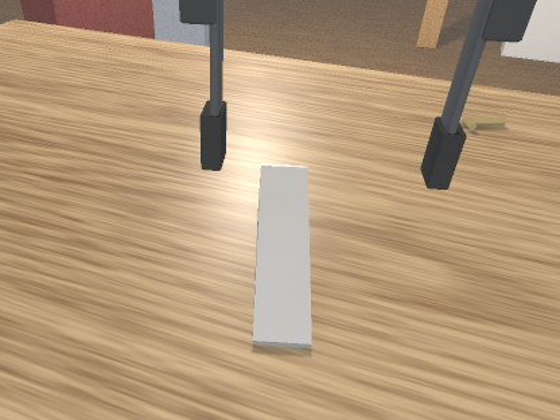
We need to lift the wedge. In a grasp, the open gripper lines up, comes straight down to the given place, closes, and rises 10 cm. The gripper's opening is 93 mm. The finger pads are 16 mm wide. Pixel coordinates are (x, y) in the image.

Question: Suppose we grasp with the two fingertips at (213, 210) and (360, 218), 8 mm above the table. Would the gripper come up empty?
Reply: No
